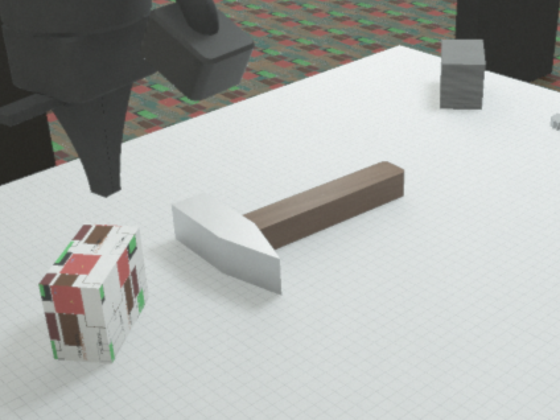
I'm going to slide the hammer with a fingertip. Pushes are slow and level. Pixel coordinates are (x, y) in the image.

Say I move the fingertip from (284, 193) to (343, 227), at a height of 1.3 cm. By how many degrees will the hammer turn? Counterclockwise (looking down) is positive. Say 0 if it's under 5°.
-39
